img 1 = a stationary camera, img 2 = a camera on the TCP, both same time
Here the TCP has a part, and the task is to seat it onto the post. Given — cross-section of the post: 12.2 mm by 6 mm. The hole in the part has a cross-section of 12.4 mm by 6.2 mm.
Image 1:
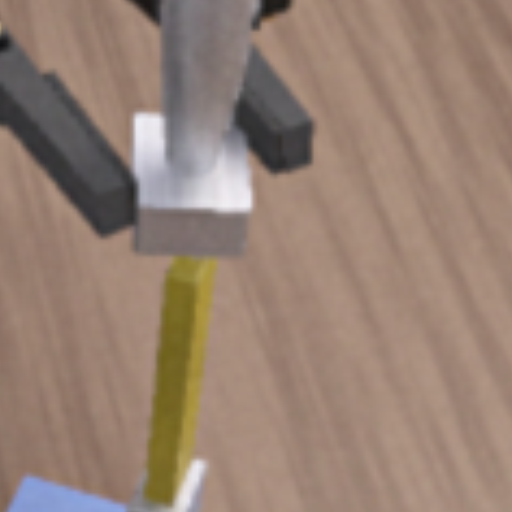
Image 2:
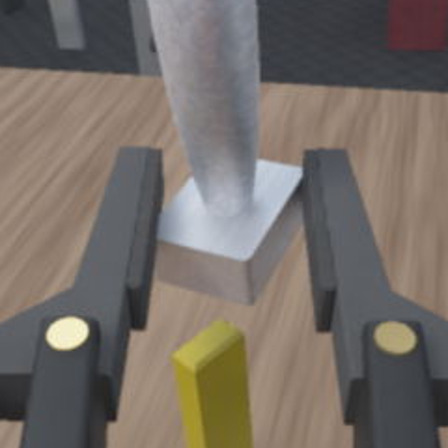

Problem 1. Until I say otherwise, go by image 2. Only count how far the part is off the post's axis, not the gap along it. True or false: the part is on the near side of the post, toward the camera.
False

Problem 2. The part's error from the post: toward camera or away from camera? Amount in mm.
Away from camera, 5 mm.

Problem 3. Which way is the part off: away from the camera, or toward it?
away

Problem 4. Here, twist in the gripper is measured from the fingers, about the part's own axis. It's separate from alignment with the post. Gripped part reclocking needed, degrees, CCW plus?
+25°

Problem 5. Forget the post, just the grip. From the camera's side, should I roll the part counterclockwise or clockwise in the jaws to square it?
counterclockwise

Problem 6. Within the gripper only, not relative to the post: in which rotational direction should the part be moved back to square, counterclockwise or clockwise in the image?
Counterclockwise

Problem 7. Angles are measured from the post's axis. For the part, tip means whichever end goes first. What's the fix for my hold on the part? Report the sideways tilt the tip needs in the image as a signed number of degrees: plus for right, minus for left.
-2°

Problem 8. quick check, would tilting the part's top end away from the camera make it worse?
no

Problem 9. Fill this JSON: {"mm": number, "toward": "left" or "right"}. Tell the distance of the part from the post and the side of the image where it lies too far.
{"mm": 6, "toward": "right"}

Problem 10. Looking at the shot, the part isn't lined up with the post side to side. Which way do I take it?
Left

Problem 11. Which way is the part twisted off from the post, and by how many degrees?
Counterclockwise, 20°

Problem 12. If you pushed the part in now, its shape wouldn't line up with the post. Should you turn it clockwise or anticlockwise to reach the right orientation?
Turn it clockwise.
